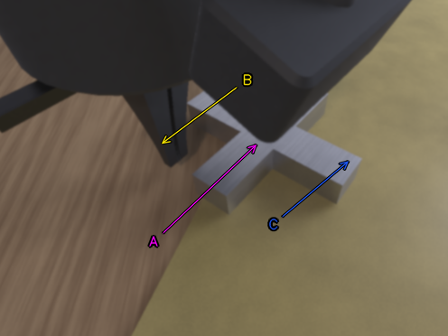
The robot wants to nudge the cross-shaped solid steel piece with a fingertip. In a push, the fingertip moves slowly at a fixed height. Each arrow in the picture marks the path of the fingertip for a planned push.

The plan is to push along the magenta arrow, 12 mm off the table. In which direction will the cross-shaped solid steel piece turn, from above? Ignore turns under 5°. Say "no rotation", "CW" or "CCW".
no rotation
